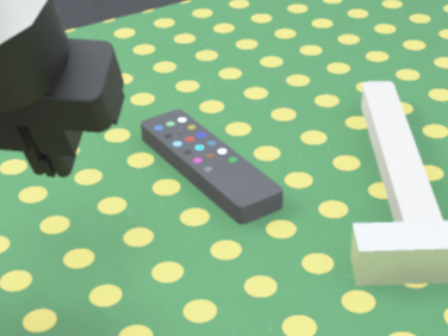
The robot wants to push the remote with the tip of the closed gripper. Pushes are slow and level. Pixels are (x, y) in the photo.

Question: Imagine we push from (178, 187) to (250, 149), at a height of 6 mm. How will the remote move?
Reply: It slides, and turns counterclockwise by about 45° (seen from above).
